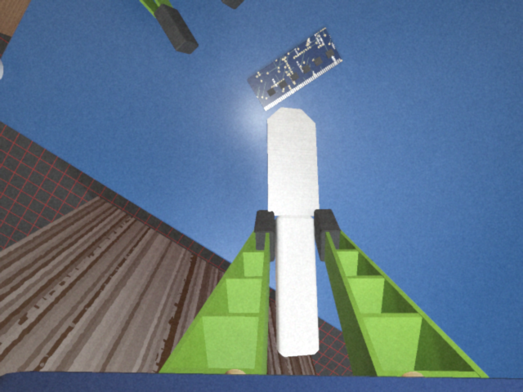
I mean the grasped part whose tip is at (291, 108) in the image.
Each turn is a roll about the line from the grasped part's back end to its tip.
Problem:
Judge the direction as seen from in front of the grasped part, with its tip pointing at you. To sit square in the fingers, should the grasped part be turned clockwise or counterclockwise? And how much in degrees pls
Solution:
Clockwise, 17 degrees
